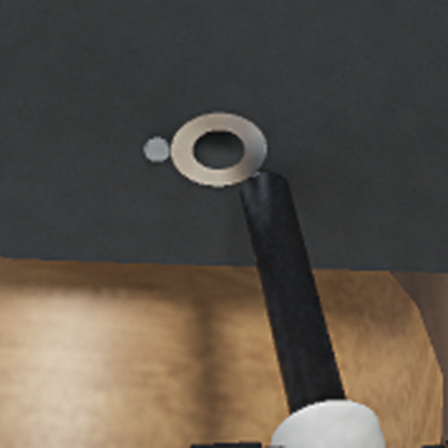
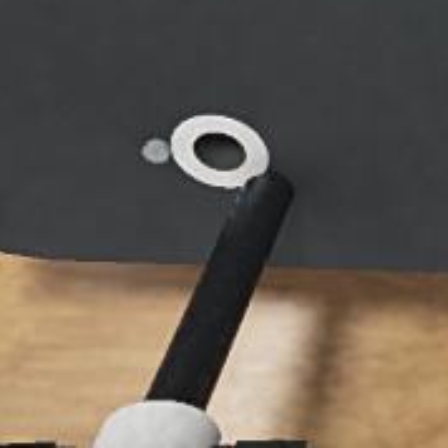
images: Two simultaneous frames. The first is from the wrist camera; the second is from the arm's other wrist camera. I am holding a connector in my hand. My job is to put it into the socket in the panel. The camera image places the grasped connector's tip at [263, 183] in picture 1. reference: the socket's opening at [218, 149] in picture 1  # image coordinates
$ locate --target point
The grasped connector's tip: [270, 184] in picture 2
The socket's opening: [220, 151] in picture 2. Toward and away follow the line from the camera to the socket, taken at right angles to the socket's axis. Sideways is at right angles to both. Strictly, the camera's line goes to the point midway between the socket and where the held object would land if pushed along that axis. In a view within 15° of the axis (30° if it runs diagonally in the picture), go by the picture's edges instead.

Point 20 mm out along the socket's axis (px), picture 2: [39, 428]
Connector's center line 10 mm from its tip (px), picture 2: [215, 311]

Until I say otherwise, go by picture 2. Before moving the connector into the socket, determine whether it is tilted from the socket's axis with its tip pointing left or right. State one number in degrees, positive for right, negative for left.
-7

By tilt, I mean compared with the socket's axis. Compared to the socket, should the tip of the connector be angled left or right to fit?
Right.
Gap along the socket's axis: 0.3 mm
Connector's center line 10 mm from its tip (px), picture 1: [294, 310]
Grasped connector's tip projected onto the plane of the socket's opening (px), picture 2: [272, 181]

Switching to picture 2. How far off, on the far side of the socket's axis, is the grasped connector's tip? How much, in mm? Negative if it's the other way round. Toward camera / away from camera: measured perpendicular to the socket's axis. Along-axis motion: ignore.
0.7

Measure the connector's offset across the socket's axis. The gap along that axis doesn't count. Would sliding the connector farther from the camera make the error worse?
Yes
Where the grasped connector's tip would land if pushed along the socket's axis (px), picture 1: [262, 179]

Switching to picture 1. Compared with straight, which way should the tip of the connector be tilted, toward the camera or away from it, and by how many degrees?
Away from the camera, 3°

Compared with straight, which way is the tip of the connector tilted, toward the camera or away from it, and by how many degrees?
Toward the camera, 3°
